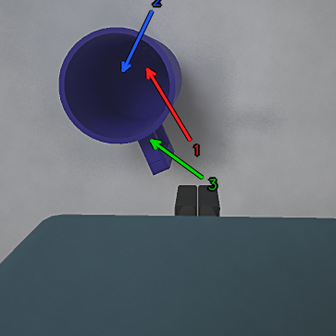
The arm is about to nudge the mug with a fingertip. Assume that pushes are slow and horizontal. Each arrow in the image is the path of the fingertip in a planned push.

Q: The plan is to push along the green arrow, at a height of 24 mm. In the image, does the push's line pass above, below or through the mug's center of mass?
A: Below it

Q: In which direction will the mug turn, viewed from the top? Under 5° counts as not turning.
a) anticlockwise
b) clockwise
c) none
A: b
